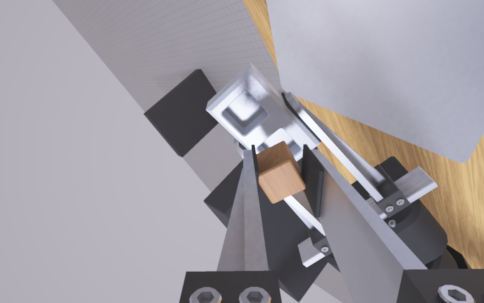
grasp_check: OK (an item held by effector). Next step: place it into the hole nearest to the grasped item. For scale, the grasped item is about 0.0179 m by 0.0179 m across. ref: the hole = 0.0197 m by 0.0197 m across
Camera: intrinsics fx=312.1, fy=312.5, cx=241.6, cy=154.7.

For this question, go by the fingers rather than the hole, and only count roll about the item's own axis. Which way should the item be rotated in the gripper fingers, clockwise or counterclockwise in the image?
Clockwise
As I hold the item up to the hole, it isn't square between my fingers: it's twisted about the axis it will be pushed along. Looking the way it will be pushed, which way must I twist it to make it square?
Clockwise
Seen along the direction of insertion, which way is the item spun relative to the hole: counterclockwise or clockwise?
It's spun clockwise.
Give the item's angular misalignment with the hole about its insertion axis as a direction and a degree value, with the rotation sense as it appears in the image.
clockwise 13 deg
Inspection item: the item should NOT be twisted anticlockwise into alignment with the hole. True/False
False
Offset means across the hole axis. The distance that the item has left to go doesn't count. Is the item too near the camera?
Yes
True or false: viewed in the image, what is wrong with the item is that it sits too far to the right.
False
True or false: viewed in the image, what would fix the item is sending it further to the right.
True
